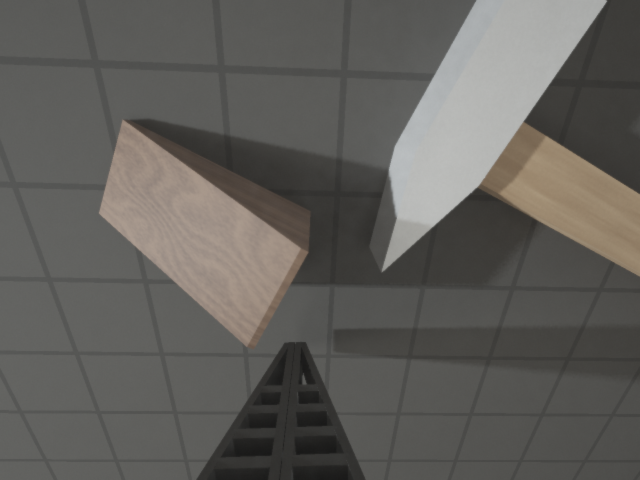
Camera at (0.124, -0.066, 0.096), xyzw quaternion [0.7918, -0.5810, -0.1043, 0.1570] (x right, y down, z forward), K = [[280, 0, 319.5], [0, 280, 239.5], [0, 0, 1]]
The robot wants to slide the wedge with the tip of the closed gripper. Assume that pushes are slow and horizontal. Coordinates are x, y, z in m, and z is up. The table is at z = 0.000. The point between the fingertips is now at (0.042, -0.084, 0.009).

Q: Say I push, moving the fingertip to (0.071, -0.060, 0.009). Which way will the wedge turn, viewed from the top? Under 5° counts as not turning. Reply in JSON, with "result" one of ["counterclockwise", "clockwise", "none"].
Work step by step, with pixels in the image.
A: The push goes from (296, 354) to (252, 276).
In the image, it goes mostly up.
The center of mass is at (222, 234). Projected to the push's height, it's at (225, 230).
The push's line passes through the center of mass.
Pushing up, through the center of mass, slides it with almost no turn.
Answer: {"result": "none"}

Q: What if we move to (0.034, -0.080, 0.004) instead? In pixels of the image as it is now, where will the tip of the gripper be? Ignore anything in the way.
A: (282, 357)

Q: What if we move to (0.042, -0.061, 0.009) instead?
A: (238, 340)
